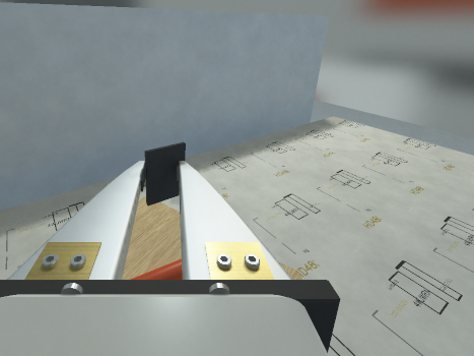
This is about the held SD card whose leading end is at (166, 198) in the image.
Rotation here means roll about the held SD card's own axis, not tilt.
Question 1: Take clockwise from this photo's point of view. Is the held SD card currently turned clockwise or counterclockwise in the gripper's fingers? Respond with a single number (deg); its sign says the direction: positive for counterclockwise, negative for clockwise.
31
